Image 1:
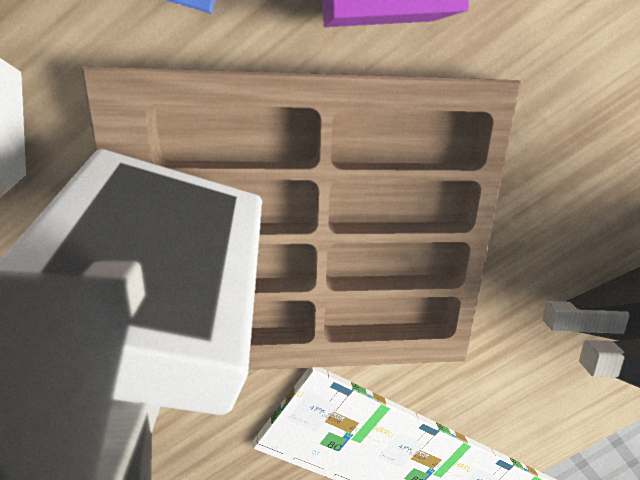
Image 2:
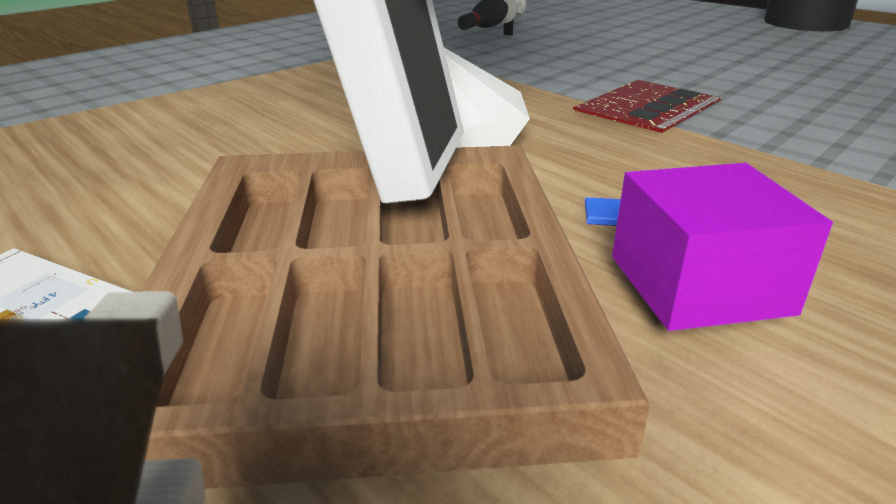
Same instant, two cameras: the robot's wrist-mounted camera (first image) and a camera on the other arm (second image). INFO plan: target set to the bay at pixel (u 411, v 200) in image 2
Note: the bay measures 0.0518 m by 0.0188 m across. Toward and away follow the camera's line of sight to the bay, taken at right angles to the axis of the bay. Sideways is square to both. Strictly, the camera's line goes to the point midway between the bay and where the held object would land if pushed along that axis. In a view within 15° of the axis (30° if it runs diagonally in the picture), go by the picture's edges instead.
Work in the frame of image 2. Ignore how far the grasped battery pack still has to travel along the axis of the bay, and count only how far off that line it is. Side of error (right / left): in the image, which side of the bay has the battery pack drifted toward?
Right
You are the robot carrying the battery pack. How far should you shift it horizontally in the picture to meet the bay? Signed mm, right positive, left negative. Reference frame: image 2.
-4.9 mm
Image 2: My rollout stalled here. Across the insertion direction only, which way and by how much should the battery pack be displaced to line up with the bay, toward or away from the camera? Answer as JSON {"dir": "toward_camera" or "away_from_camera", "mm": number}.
{"dir": "toward_camera", "mm": 17.9}
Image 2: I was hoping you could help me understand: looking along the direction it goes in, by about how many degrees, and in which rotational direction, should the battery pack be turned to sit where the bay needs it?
19° counterclockwise
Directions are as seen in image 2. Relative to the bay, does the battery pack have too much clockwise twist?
Yes.
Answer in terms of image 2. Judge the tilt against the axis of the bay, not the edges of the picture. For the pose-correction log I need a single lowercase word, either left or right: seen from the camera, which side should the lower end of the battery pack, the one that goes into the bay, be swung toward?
left
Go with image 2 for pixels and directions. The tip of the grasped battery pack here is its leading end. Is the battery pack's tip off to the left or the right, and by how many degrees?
The right, 14°
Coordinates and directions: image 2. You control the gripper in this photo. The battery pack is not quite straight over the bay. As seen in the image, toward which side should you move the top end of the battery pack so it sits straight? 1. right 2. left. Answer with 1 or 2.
1
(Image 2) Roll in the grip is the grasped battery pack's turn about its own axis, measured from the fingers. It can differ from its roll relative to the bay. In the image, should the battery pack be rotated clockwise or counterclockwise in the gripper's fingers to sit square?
counterclockwise
